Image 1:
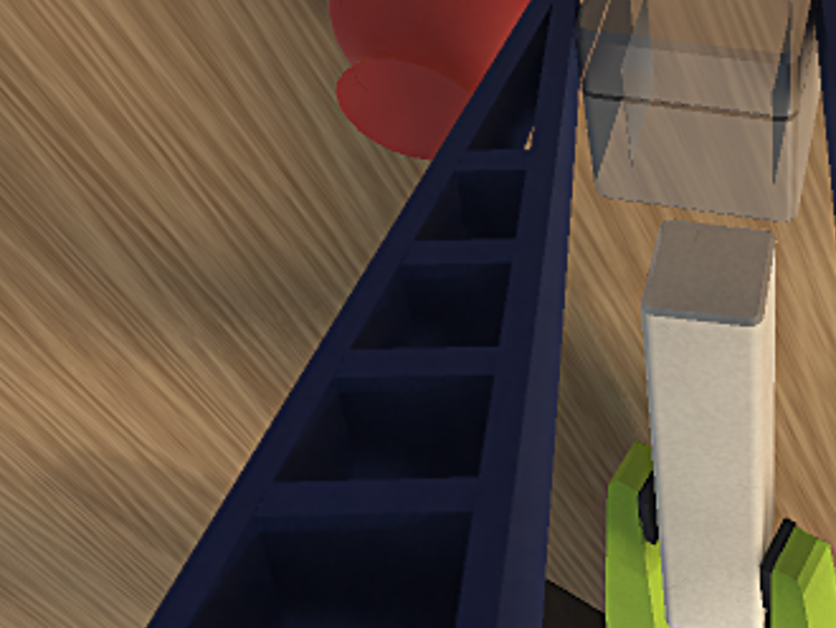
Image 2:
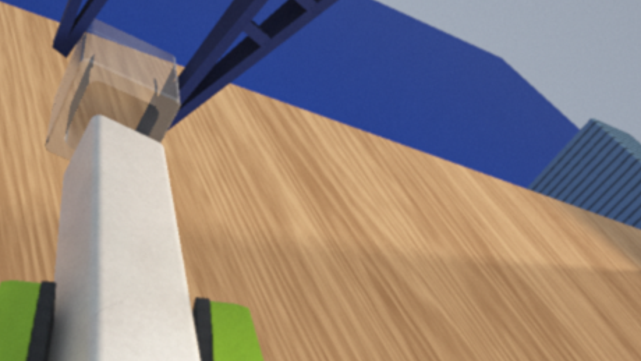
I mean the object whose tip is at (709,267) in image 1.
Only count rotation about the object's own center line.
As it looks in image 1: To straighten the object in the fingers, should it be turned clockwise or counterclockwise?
clockwise
